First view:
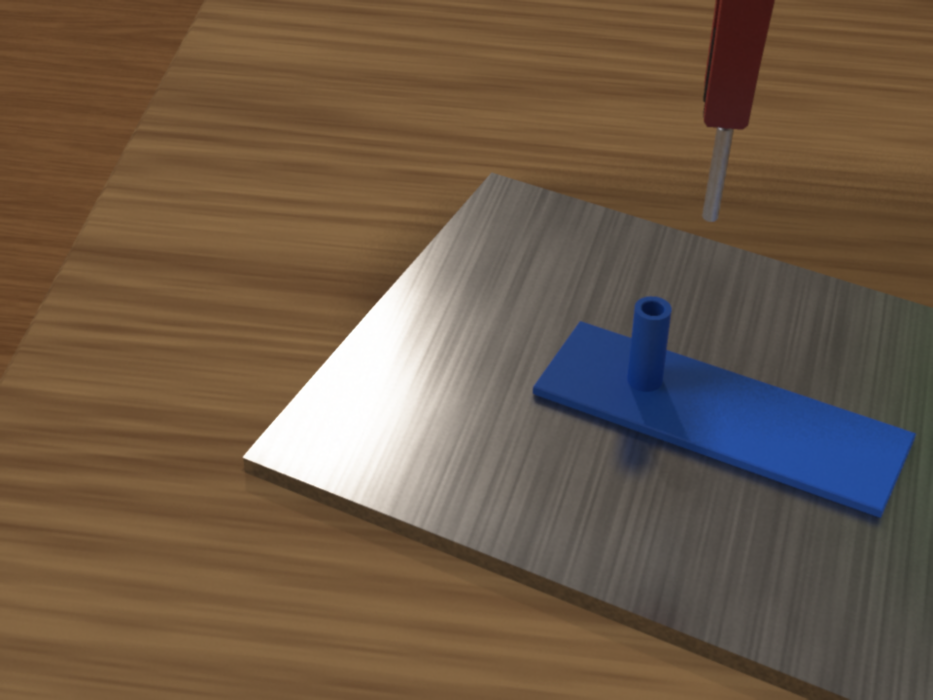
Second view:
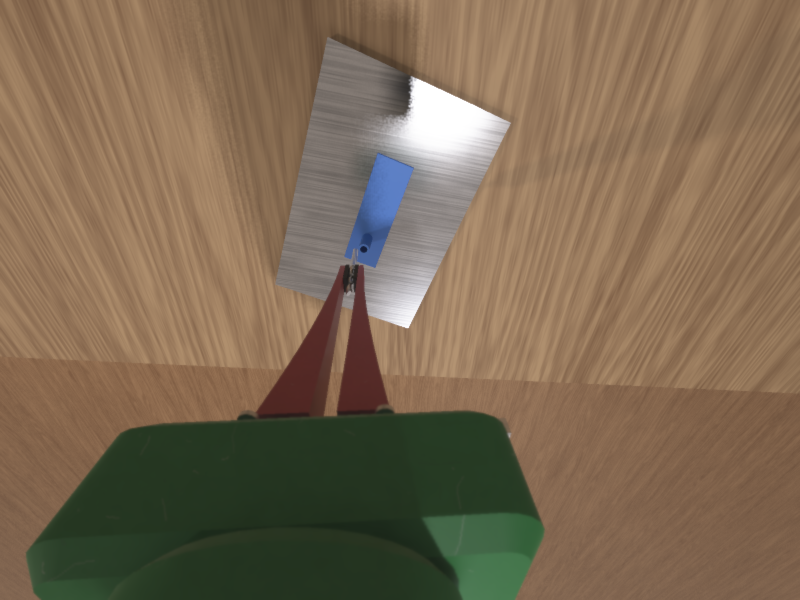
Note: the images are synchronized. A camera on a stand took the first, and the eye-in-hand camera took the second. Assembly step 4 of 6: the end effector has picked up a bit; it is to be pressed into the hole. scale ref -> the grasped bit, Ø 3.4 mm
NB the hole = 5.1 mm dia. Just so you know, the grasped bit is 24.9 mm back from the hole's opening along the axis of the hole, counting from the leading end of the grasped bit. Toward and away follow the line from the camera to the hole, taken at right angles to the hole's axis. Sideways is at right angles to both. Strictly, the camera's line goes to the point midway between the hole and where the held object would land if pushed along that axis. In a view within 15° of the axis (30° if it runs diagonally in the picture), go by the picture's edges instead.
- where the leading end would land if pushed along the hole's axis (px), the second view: (360, 236)

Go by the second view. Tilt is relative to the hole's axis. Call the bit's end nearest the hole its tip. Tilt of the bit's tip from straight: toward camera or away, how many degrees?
Away, 2.5°

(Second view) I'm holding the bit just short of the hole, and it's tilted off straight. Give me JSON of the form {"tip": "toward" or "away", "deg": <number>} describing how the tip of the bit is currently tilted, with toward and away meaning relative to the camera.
{"tip": "away", "deg": 2.5}
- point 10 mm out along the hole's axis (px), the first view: (657, 273)
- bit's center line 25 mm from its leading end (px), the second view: (353, 267)
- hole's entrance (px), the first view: (653, 308)
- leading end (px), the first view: (710, 217)
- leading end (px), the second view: (355, 250)
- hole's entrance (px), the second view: (363, 249)
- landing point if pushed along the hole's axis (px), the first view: (697, 307)
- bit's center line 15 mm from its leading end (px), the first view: (719, 162)
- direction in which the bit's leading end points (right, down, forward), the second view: [-0.05, -0.51, 0.86]
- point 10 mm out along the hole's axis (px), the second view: (361, 255)

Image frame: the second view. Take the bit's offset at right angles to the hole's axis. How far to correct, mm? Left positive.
-5 mm

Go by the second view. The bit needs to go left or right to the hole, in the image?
Right
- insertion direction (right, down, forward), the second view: [0.03, -0.53, 0.85]
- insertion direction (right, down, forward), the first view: [-0.01, 0.74, 0.67]

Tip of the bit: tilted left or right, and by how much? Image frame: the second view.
Left by 4.1°

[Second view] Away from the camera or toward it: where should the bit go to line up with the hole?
Away from it

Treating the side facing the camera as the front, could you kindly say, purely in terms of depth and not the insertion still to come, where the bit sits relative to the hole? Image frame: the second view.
In front of it
